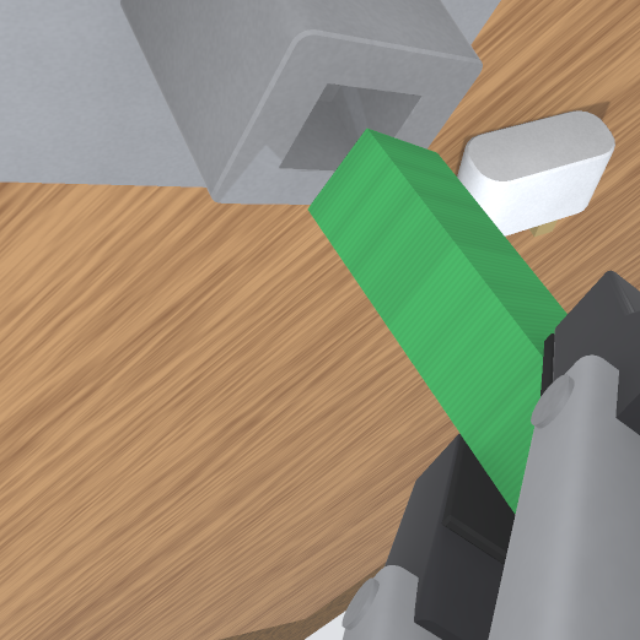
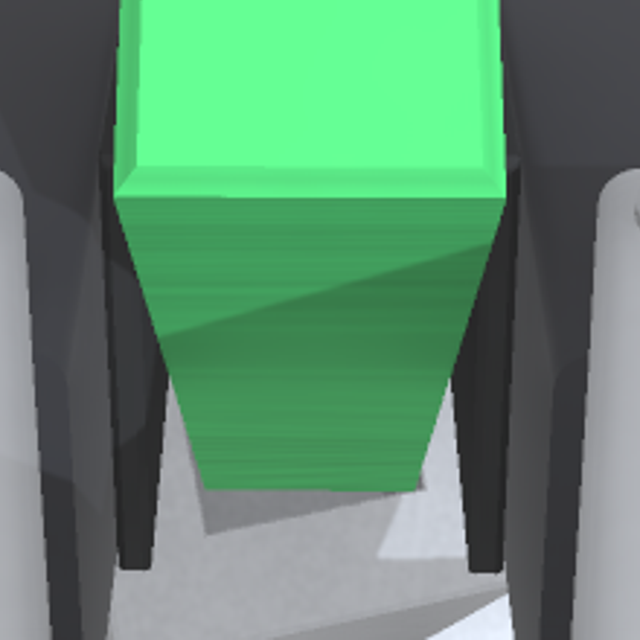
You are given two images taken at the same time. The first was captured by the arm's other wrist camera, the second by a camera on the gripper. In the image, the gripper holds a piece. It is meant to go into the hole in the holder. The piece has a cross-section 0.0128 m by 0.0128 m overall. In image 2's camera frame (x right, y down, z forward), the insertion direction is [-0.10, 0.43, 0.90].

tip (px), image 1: x=371, y=176
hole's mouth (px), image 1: x=351, y=132
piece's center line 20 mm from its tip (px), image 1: x=454, y=288
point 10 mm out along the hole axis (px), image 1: x=384, y=191
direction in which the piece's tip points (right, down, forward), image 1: [-0.56, -0.71, 0.43]
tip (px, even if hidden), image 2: x=309, y=387
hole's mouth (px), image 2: x=292, y=398
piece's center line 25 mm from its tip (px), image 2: x=309, y=297
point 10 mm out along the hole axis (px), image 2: x=312, y=365
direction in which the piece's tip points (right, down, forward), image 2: [0.03, 0.41, 0.91]
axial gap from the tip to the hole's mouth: 7.6 mm
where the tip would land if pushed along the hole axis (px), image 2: x=294, y=411
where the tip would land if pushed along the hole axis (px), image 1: x=346, y=131
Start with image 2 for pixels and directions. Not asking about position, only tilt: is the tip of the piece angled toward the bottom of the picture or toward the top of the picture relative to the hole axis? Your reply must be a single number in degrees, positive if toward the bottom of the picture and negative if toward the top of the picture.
-1
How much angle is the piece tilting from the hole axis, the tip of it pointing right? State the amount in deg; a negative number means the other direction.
8
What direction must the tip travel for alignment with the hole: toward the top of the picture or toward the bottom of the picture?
up
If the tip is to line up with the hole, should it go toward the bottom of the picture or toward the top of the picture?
up
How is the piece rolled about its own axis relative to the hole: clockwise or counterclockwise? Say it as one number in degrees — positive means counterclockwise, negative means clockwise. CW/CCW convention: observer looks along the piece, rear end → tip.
-13
